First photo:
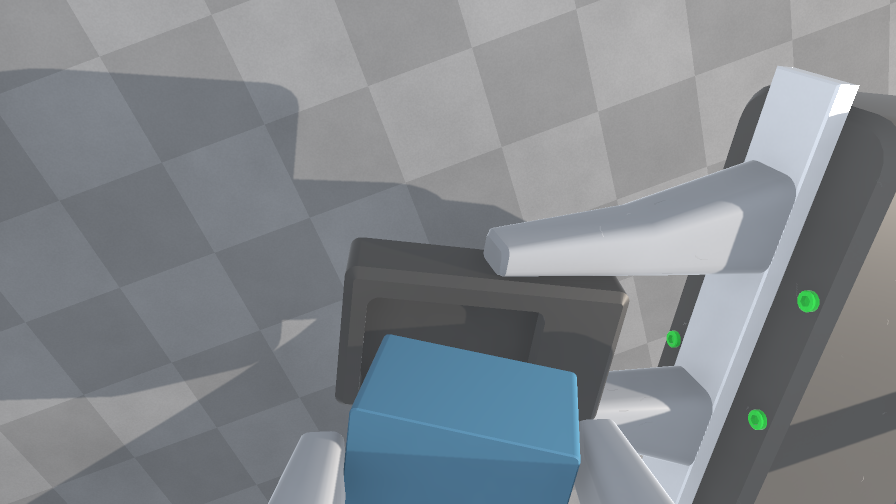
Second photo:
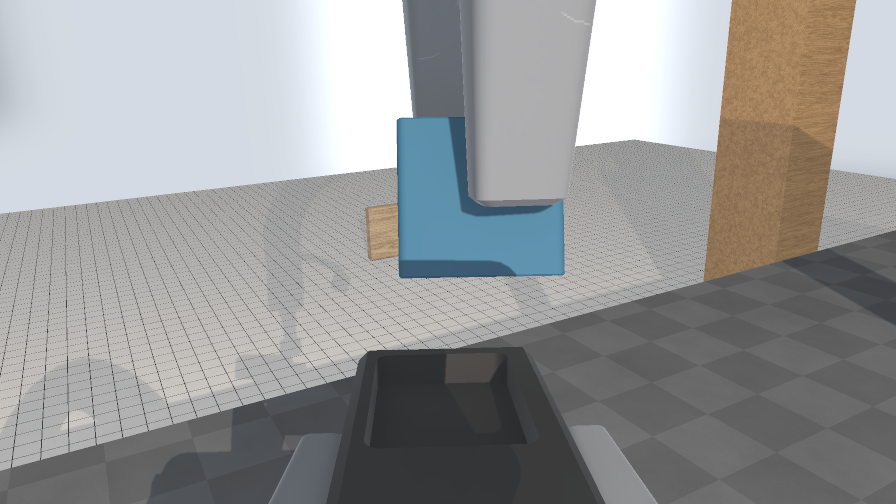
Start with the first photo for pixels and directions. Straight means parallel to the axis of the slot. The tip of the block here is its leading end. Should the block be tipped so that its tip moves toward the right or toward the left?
Its tip should move toward the left.

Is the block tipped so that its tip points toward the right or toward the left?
Its tip points toward the right.

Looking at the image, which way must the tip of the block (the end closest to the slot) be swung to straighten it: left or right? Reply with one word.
left

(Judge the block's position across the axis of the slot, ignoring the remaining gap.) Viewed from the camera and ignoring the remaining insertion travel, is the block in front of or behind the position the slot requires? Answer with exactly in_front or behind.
in_front

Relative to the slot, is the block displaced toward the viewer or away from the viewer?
Toward the viewer

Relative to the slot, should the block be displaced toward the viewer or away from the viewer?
Away from the viewer

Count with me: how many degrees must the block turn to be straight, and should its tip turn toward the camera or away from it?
3 degrees, toward the camera.

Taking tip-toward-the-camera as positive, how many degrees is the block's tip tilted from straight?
-3 degrees

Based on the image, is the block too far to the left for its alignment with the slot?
No

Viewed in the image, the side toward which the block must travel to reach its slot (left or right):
Left

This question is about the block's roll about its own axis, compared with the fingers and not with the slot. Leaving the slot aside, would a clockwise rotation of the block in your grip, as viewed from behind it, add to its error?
Yes
